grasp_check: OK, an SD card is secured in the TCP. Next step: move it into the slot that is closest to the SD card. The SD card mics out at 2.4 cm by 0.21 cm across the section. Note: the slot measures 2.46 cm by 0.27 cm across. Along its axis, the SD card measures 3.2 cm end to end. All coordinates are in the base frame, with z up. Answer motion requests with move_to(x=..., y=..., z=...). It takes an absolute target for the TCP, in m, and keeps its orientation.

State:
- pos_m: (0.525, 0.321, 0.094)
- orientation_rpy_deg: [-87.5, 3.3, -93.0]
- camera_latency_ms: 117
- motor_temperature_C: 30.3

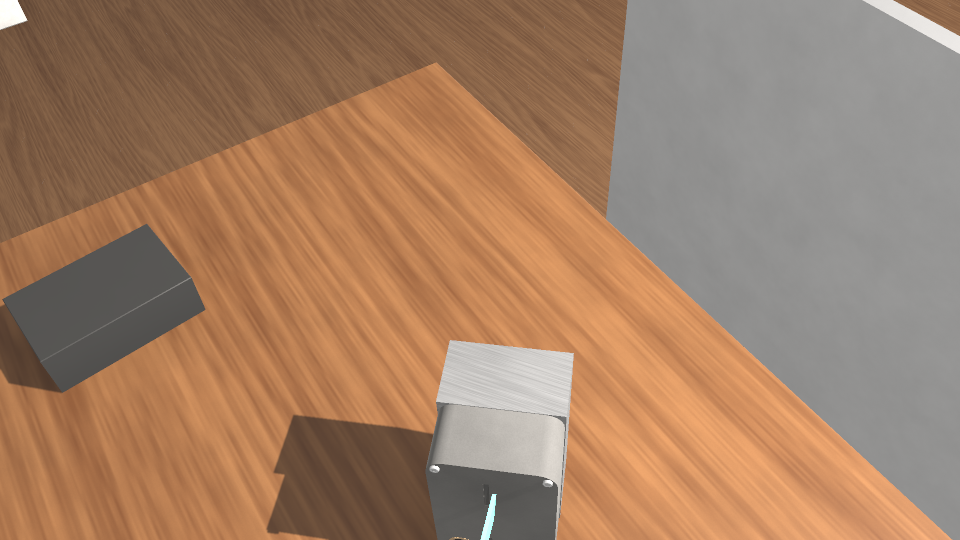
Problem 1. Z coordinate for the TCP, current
0.094
